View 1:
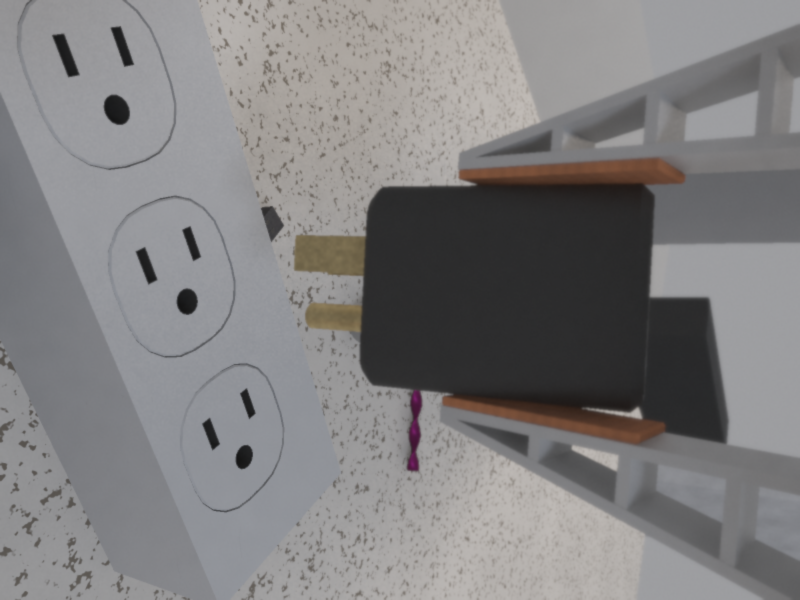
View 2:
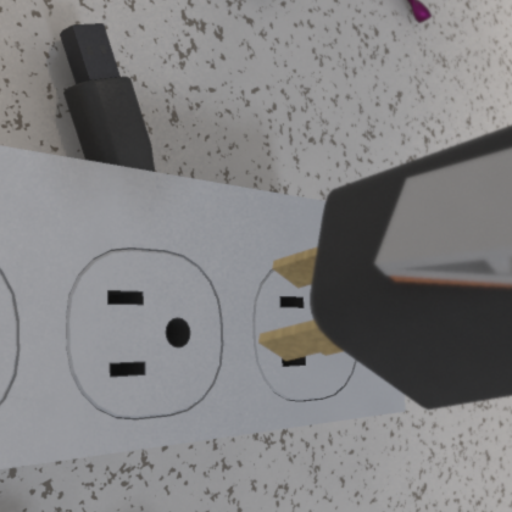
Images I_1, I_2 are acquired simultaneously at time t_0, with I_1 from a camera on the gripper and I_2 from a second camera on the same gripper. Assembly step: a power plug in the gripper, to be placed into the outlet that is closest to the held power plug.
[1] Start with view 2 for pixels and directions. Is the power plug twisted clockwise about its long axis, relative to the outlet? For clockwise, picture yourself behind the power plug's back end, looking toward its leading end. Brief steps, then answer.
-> Across its leading end, its midline runs from (292, 366) to (305, 286)
Matched to the outlet, that would run from (305, 370) to (292, 281)
So it's rolled about 26° clockwise
Answer: yes
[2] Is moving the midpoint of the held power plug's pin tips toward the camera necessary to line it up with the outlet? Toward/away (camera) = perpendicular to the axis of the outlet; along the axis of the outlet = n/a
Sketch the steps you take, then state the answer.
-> View 2: leading end at (299, 325), outlet at (151, 333)
View 1: leading end at (311, 283), outlet at (178, 276)
Let g be the gap along the axis, d the offset away from view 2's camera, and s the offset downward in view 2
s ≈ 0.6 mm
In view 2 it looks 22.1 mm out along the axis: 0.57 g + 0.82 d = 22.1
In view 1 it looks 1.6 mm across the axis (down is positive): 0.9 d + 0.43 s = 1.6
Solving: g = 36.6 mm, d = 1.5 mm
Answer: yes
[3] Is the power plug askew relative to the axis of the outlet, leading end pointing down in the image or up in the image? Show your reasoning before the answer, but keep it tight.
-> Leading end at (299, 325)
20 mm back along its center line: (407, 297)
If it were straight, that would be at (400, 318)
The difference has a component of 20.1 px up in the image
At about 7.05 px/mm, that's 20.1 / 7.05 = 2.9 mm
Its back end leans asin(2.9 / 20) = 8° that way, so its leading end points down in the image
Answer: down
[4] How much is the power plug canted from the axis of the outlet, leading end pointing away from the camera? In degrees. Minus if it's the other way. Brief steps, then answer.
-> Leading end at (299, 325)
20 mm back along its center line: (407, 297)
If it were straight, that would be at (400, 318)
The difference has a component of 10.5 px away from the camera
At about 4.29 px/mm, that's 10.5 / 4.29 = 2.4 mm
Its back end leans asin(2.4 / 20) = 7° that way, so its leading end points toward the camera
Answer: -7
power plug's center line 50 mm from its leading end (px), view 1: (591, 296)
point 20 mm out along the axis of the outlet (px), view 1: (246, 275)
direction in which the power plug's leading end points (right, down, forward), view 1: [-0.93, -0.05, 0.36]
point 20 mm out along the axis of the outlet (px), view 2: (222, 327)
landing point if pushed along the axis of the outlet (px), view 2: (158, 335)
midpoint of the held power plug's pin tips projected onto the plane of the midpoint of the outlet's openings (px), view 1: (179, 284)
